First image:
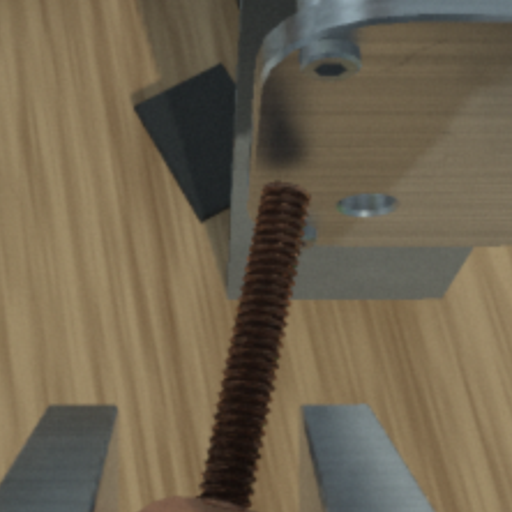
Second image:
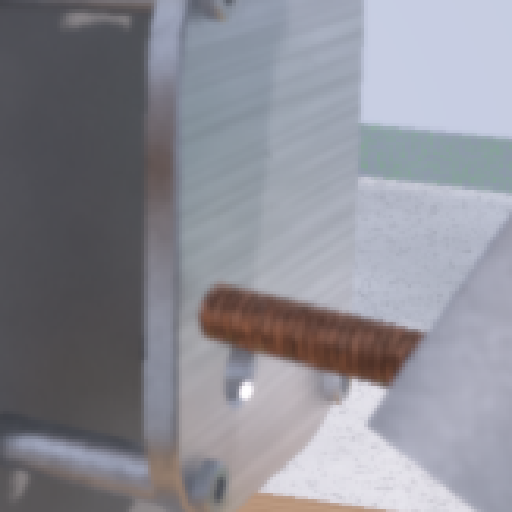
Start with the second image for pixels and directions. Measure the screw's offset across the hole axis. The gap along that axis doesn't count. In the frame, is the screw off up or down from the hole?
up
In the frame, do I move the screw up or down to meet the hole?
down
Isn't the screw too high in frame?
Yes
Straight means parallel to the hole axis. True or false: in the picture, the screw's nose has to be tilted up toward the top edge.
False
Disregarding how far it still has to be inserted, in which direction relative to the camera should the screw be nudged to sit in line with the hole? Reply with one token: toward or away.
away
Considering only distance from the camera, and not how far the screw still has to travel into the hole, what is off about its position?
It is too close to the camera
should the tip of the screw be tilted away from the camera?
no
